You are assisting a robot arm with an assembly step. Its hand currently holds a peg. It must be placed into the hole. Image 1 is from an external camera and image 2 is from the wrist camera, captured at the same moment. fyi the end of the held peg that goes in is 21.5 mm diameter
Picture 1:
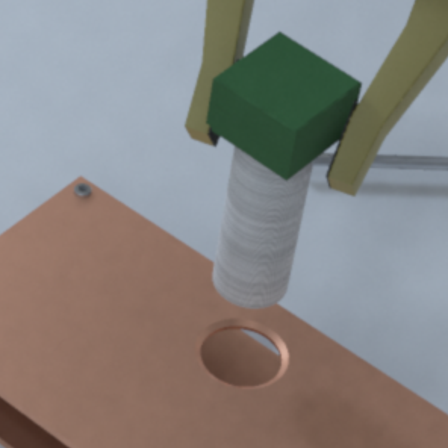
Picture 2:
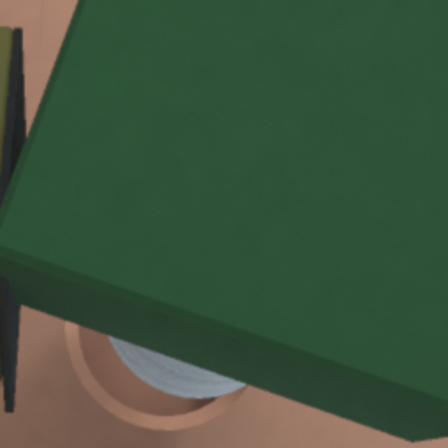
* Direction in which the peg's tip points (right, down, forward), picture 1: [-0.04, 0.74, 0.67]
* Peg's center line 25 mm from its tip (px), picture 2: x=216, y=262
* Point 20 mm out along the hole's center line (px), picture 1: x=250, y=306
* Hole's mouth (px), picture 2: x=164, y=325

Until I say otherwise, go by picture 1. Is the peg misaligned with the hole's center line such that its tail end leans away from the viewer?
No
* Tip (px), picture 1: x=250, y=280
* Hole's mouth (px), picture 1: x=241, y=353
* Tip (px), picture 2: x=195, y=301

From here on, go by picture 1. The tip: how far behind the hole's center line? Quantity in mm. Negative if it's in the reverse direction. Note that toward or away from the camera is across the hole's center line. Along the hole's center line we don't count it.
0

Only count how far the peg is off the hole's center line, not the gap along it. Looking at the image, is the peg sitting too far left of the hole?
Yes

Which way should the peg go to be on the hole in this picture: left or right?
right
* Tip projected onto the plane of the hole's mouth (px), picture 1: x=237, y=351
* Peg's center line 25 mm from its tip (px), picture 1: x=261, y=219
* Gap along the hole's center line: 30 mm
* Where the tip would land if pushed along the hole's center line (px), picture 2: x=174, y=325
